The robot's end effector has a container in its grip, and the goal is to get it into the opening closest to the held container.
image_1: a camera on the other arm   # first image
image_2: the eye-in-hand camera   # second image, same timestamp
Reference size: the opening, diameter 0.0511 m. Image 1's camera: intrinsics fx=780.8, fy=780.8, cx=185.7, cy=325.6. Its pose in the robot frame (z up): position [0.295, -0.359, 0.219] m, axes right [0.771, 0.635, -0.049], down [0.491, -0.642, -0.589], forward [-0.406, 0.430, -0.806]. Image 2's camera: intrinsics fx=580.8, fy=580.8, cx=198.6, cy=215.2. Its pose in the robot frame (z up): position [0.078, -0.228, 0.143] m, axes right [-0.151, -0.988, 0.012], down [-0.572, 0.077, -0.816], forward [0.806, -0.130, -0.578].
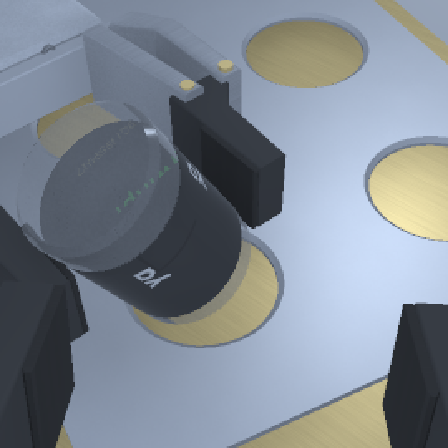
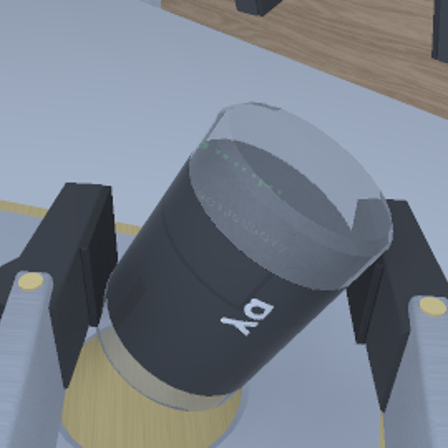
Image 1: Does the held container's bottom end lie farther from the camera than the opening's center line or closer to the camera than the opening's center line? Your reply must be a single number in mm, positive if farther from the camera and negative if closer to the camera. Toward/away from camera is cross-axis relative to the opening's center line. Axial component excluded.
-4.0

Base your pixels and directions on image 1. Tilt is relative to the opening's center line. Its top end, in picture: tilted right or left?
left

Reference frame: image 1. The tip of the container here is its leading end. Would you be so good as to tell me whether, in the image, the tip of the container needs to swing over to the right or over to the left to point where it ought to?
It needs to swing 24° over to the left.

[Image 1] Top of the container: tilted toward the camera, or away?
Toward

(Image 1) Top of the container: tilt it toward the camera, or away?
Away

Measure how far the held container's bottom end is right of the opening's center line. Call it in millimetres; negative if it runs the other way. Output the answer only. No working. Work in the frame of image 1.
-3.9

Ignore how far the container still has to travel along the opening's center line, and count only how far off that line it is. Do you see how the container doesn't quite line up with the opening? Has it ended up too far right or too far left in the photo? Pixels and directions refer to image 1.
It's ended up too far left.

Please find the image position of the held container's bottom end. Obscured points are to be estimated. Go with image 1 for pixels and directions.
(189, 260)

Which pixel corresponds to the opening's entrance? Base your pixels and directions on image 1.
(202, 281)

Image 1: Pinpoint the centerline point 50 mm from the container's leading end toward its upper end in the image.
(106, 194)

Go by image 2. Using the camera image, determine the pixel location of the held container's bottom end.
(169, 337)

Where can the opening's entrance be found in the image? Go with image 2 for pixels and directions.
(149, 378)

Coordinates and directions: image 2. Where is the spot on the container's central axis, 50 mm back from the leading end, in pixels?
(278, 207)

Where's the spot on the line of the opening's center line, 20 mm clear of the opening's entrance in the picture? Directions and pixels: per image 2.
(147, 327)

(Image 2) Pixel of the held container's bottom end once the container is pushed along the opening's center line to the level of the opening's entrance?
(170, 376)

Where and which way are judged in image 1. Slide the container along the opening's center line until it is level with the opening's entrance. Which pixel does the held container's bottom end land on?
(191, 291)

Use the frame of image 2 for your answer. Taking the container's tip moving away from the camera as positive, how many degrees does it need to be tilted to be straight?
-7°
